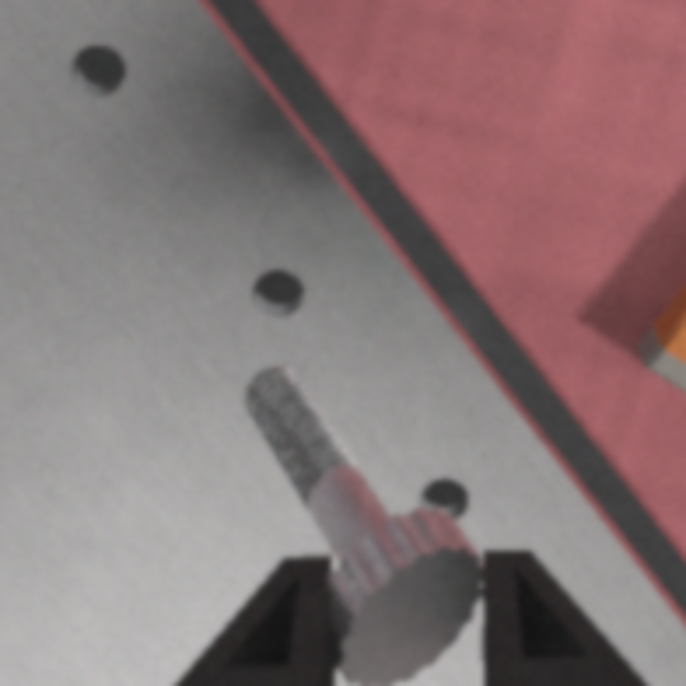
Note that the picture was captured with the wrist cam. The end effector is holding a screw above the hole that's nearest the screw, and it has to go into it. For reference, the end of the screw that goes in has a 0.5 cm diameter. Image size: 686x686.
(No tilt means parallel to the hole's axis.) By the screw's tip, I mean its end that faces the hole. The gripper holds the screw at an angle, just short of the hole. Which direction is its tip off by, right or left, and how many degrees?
Left, 32 degrees
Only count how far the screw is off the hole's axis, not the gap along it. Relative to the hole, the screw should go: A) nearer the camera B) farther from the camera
B
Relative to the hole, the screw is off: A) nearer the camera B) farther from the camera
A
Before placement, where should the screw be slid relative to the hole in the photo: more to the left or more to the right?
It should be slid more to the left.
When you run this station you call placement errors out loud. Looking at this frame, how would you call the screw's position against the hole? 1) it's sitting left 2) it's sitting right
2
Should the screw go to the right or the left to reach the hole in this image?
The left
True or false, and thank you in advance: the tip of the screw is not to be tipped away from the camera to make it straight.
False
